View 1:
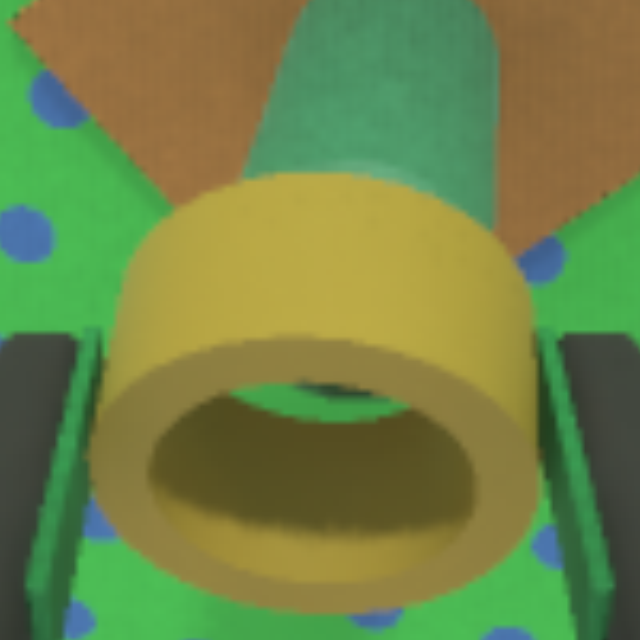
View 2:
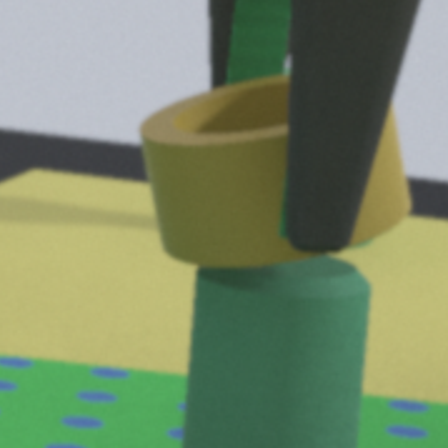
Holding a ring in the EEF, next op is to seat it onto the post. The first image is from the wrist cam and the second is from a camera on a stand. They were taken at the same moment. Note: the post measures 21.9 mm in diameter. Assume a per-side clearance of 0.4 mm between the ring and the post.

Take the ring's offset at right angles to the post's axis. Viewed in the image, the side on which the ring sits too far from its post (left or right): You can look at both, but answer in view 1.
Left
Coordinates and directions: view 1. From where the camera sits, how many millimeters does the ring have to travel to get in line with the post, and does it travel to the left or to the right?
1 mm, to the right
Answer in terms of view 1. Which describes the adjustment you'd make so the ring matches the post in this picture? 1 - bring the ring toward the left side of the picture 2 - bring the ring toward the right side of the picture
2
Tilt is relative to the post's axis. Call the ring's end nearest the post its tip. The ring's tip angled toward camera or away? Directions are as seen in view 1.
toward
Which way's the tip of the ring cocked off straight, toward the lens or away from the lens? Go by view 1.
Toward
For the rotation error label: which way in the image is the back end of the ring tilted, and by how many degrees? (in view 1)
Right, 5°
